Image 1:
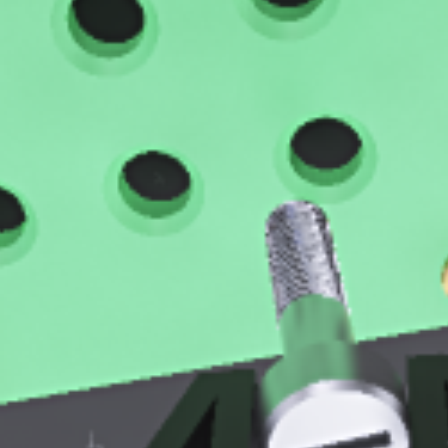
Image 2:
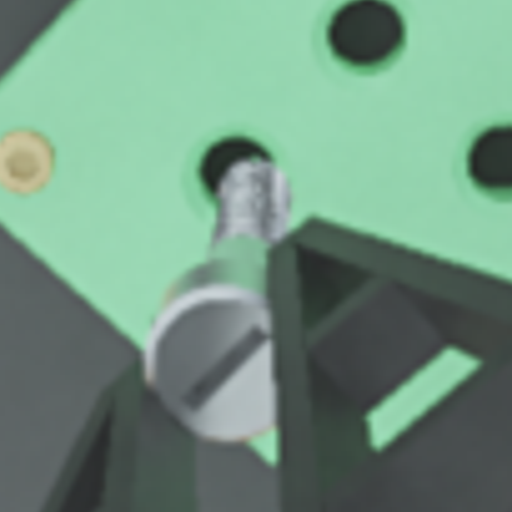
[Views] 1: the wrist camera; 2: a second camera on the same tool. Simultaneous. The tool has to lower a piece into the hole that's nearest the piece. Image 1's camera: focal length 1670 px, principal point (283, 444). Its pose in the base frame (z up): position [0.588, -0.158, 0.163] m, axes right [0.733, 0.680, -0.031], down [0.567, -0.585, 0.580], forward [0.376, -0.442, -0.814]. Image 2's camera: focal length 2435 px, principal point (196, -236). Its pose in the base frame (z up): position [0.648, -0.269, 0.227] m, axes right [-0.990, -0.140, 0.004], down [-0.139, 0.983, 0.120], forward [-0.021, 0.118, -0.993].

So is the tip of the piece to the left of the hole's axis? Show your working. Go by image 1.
Tip at (296, 227), hole at (325, 158)
Gap along the axis ≈ 11.8 mm
Pushed straight in, it lands at (299, 168)
Its miss has a component of 25.8 px left
Scale that way ≈ 10.61 px/mm
Offset = 25.8 / 10.61 = 2.4 mm
Final answer: Yes
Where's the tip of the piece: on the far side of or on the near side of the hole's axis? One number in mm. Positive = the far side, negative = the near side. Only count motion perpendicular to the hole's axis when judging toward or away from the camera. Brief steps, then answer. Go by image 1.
Image 1: tip at (296, 227), hole at (325, 158)
Image 2: tip at (257, 193), hole at (237, 179)
Let g be the gap along the axis, d the offset away from image 1's camera, and s the offset to the right in image 1
s ≈ -2.4 mm
In image 1 it looks 6.1 mm out along the axis: 0.43 g + 0.9 d + 0.02 s = 6.1
In image 2 it looks 1.3 mm out along the axis: 0.28 g - 0.84 d + 0.47 s = 1.3
Solving: g = 12.0 mm, d = 1.1 mm
Final answer: 1.1
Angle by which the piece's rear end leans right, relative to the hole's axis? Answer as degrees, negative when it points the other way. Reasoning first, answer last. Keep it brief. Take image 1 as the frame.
Tip at (296, 227)
30 mm back along its center line: (332, 419)
If it were straight, that would be at (286, 419)
The difference has a component of 45.8 px right
At about 13.49 px/mm, that's 45.8 / 13.49 = 3.4 mm
Its rear end leans asin(3.4 / 30) = 7° that way, so its tip points left
Final answer: 7
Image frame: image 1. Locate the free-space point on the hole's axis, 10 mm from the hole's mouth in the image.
(324, 207)
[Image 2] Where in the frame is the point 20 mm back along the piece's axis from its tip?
(239, 289)
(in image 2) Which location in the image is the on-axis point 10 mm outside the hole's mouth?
(239, 213)
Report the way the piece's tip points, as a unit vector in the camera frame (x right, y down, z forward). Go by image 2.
[0.09, -0.18, 0.98]
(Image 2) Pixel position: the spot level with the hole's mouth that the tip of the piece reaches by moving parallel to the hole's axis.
(253, 153)
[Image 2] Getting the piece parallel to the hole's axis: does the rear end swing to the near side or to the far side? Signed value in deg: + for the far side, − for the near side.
-3
